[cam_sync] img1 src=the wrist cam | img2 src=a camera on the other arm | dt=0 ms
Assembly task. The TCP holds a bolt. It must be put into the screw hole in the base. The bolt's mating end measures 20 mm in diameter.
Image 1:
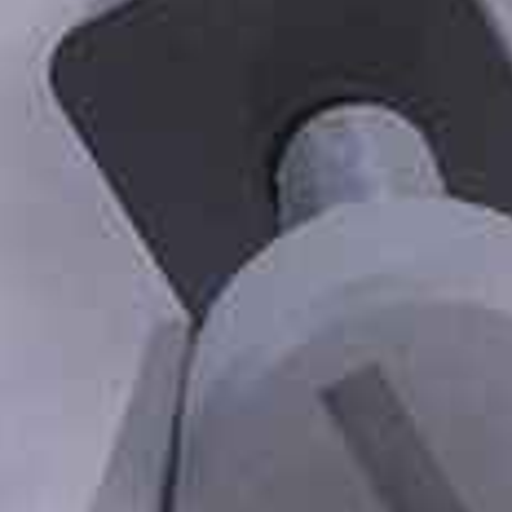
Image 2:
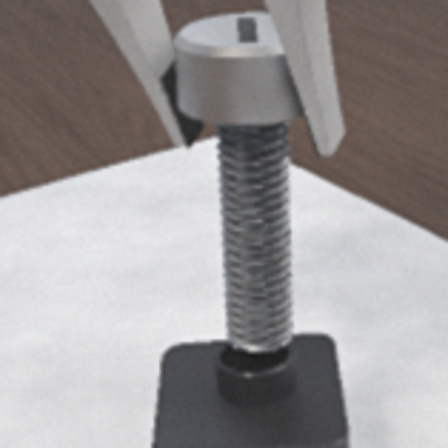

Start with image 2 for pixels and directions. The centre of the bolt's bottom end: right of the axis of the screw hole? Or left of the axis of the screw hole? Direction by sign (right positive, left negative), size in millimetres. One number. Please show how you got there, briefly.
Leading end at [259, 335], screw hole at [254, 354]
Gap along the axis ≈ 5.7 mm
Pushed straight in, it lands at [261, 353]
Its miss has a component of 7.2 px right
Scale that way ≈ 3.44 px/mm
Offset = 7.2 / 3.44 = 2.1 mm
Answer: +2.1
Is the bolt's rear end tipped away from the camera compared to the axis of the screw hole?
no
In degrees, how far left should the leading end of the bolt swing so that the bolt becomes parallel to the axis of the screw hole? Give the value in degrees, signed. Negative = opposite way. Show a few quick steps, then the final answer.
Leading end at [259, 335]
50 mm back along its center line: [254, 174]
If it were straight, that would be at [243, 173]
The difference has a component of 10.2 px right
At about 3.7 px/mm, that's 10.2 / 3.7 = 2.8 mm
Its rear end leans asin(2.8 / 50) = 3° that way, so its leading end points left
Answer: -3
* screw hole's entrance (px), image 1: [344, 174]
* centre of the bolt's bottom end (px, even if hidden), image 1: [357, 177]
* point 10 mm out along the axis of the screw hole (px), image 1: [343, 197]
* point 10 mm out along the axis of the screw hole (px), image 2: [251, 323]
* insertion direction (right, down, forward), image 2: [0.15, 0.86, 0.48]
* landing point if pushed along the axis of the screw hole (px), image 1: [357, 165]
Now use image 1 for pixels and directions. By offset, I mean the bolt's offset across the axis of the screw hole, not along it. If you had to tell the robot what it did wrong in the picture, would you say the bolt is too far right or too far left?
I'd say it's too far right.
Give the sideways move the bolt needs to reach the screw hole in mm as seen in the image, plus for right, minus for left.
-1.6 mm
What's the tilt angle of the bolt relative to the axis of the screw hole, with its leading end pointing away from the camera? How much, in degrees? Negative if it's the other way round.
0
